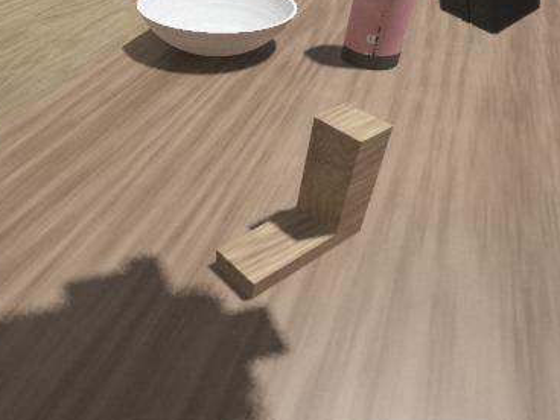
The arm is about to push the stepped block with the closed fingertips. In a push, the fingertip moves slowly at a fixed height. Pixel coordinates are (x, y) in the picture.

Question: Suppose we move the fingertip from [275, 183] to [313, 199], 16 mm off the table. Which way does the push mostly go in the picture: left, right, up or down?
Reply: right

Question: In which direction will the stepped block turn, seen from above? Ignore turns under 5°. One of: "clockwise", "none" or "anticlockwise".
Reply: clockwise
